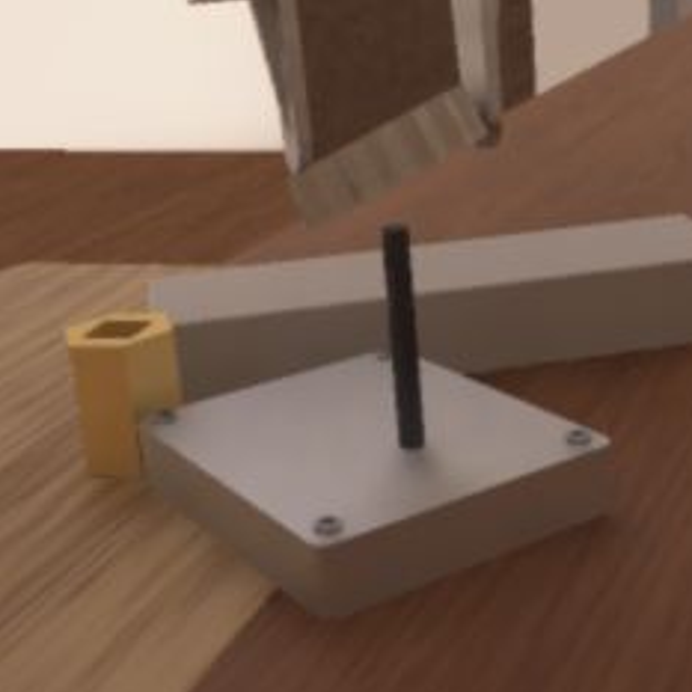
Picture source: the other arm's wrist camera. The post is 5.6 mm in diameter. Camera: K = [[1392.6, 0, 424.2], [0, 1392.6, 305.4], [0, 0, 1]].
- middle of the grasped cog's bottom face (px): (399, 181)
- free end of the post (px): (394, 227)
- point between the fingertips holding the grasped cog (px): (395, 160)
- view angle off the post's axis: 76°
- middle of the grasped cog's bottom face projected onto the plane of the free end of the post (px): (403, 224)
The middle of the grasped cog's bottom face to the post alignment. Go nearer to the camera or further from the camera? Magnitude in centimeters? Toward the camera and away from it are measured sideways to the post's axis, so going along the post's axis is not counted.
Hard to tell from this view: somewhere between 0.5 cm nearer and 0.6 cm further. A closer look or another angle would help.
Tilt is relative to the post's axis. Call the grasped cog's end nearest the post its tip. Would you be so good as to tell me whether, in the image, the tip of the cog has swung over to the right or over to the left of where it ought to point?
It has swung 24° over to the right.
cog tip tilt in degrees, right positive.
24
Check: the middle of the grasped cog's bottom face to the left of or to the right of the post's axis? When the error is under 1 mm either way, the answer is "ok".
right
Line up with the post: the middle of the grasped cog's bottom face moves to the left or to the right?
left
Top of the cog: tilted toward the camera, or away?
Away
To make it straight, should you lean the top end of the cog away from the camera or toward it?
toward
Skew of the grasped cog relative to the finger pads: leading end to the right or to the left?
right
